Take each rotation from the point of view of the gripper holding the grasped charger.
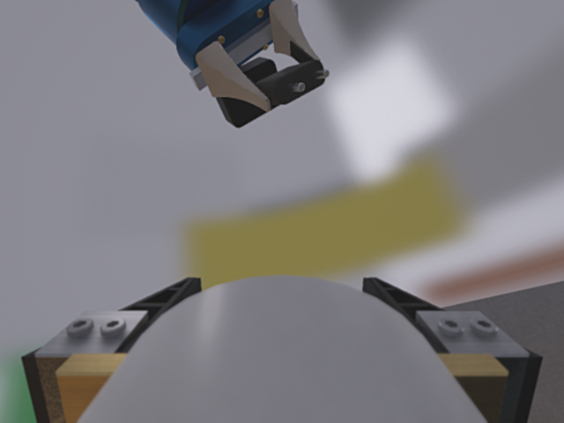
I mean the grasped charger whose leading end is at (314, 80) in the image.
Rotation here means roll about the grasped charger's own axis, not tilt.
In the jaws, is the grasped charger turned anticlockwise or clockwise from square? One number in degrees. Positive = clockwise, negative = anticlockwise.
-8
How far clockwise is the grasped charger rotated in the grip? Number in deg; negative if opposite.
-8
